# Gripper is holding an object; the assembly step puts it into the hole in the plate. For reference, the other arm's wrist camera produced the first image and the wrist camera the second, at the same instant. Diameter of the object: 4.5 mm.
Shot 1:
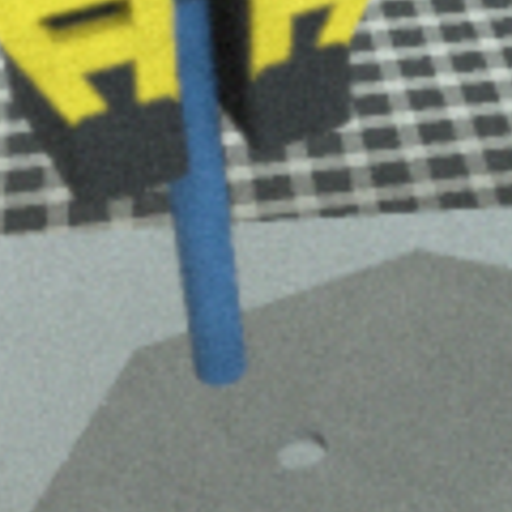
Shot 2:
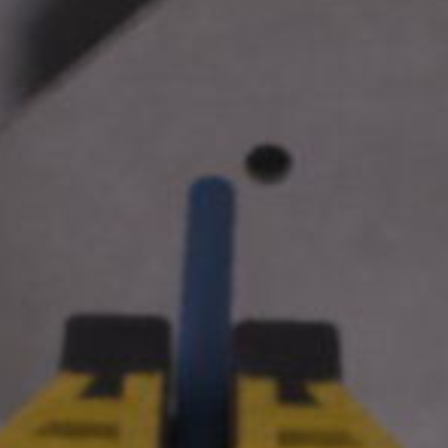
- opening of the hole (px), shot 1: (300, 449)
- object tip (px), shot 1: (220, 366)
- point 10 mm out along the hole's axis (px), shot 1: (293, 374)
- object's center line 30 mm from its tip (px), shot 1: (186, 101)
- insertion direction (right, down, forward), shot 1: [-0.06, 0.77, 0.64]
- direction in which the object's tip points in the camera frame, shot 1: [-0.07, 0.75, 0.66]
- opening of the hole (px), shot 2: (268, 164)
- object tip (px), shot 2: (212, 195)
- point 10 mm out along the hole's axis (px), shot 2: (268, 222)
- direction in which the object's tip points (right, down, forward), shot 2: [0.05, -0.68, 0.73]
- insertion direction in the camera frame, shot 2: [0.04, -0.65, 0.76]
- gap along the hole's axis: 11 mm
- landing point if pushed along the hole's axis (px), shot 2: (214, 133)
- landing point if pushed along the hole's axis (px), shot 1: (231, 447)
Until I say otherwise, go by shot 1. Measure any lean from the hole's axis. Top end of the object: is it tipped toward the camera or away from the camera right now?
toward
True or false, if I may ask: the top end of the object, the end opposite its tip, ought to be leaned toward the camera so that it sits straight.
False
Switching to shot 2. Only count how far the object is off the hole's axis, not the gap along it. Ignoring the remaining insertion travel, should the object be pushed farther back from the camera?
Yes.
